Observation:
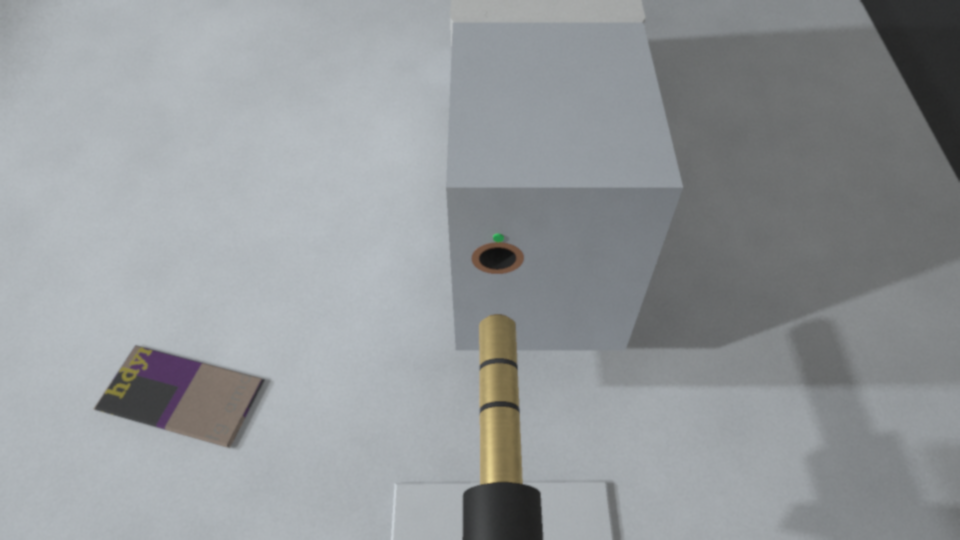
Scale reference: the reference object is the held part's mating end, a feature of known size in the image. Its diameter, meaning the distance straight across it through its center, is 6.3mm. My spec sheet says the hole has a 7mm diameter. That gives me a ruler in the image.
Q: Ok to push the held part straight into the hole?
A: Yes. It's lined up and straight, so guide it straight in.
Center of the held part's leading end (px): (497, 320)
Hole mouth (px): (497, 258)
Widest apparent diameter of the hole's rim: 38 px
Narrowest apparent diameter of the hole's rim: 23 px
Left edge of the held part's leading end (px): (484, 321)
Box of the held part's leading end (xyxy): [484, 313, 510, 327]
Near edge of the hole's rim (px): (497, 246)
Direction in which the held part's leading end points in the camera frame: [-0.01, -0.81, 0.59]
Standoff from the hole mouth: 13 mm
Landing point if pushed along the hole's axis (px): (496, 258)
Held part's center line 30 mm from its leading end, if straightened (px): (500, 495)
